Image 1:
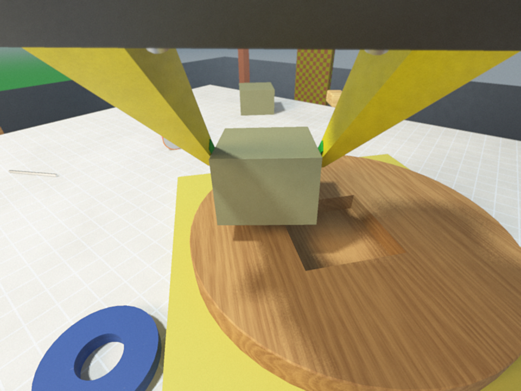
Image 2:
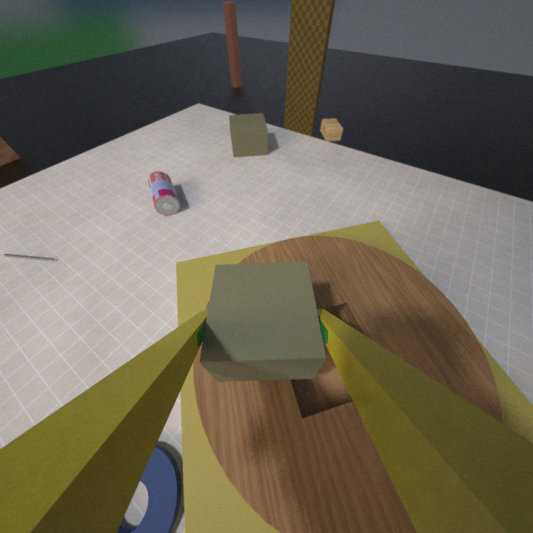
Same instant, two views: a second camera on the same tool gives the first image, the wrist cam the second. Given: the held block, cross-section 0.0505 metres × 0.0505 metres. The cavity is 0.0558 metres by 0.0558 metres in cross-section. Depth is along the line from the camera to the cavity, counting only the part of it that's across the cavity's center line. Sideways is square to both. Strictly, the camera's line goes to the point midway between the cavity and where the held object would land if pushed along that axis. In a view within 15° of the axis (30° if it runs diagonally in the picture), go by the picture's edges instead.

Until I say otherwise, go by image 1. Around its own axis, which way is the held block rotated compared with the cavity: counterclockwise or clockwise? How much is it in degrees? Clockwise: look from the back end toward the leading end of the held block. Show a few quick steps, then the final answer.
Across its leading end, its midline runs from (224, 200) to (309, 199)
Matched to the cavity, that would run from (224, 205) to (307, 194)
So it's rolled about 14° clockwise
Answer: clockwise, 14°
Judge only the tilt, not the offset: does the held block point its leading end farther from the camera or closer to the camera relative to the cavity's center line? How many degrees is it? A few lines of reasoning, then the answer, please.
If it were straight, the held block would be seen about 55° from end-on
It's seen about 60° from end-on
Its back end leans 60 - 55 = 5° farther from the camera, so its leading end points closer to the camera
Answer: closer, 5°
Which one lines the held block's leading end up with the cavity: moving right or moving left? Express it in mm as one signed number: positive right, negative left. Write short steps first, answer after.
Leading end at (266, 200), cavity at (333, 226)
Gap along the axis ≈ 12.4 mm
Pushed straight in, it lands at (266, 216)
Its miss has a component of 67.8 px left
Scale that way ≈ 1.68 px/mm
Offset = 67.8 / 1.68 = 40.4 mm
Answer: 40.4
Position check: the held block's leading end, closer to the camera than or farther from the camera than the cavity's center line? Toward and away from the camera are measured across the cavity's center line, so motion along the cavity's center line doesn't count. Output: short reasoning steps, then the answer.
Image 1: leading end at (266, 200), cavity at (333, 226)
Image 2: leading end at (264, 333), cavity at (327, 352)
Let g be the gap along the axis, d the offset away from image 1's camera, and s the offset to the right in image 1
s ≈ -40.4 mm
In image 1 it looks 7.2 mm out along the axis: 0.78 g + 0.62 d + 0.1 s = 7.2
In image 2 it looks -31.8 mm across the axis (right is positive): -0.66 d + 0.75 s = -31.8
Solving: g = 12.6 mm, d = 2.3 mm
Answer: farther
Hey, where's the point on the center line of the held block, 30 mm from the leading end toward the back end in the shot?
(265, 152)
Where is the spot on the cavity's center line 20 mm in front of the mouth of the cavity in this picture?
(339, 198)
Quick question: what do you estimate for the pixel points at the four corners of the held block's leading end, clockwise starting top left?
(229, 181), (304, 180), (316, 224), (217, 225)
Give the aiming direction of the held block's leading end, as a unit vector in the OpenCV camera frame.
[0.03, 0.87, 0.49]
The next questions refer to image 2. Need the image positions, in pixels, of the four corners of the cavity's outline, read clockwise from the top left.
(273, 322), (347, 302), (392, 387), (302, 418)
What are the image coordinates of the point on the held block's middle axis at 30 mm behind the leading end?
(262, 310)
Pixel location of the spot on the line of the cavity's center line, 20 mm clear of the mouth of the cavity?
(336, 343)
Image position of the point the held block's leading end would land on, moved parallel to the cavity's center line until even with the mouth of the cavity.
(264, 340)
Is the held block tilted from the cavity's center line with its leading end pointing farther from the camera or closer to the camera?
closer
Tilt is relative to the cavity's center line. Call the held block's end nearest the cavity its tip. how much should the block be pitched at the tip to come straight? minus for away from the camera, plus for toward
-3°
